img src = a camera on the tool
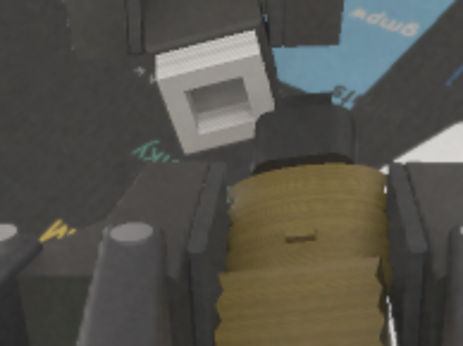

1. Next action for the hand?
Swing the grasped fitting's rear end 9° to the right, pivoting on its leading end. Move the grasped fitting 13 mm to the left and 3 mm toward the viewer. Then push it straight in.
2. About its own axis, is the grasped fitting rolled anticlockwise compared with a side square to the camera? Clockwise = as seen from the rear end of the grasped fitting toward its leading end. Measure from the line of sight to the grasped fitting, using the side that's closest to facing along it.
Yes
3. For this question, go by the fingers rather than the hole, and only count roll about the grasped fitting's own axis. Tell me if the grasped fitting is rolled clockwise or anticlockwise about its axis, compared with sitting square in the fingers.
Anticlockwise
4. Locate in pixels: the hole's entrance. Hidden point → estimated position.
(220, 106)
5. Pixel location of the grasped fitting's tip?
(307, 113)
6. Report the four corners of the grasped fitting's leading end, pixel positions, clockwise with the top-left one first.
(277, 97), (329, 91), (336, 129), (286, 135)
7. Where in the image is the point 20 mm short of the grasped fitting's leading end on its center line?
(307, 210)
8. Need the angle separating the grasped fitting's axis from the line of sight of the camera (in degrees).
42
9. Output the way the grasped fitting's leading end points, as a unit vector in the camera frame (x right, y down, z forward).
[-0.05, -0.79, 0.61]
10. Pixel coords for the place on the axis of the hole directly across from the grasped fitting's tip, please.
(221, 114)
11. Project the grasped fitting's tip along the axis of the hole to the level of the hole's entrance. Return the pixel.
(305, 105)
